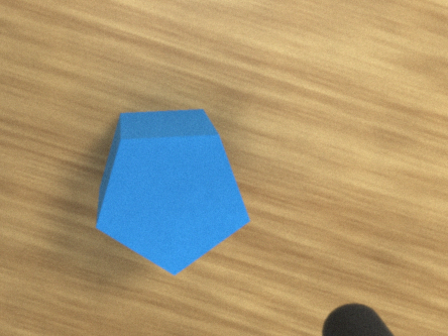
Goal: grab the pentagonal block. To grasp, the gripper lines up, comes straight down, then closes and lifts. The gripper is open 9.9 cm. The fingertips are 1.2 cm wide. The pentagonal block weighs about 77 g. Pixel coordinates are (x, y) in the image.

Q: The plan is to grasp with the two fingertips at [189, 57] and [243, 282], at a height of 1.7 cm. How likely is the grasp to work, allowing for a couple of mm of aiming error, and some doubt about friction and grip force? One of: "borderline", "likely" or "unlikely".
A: likely
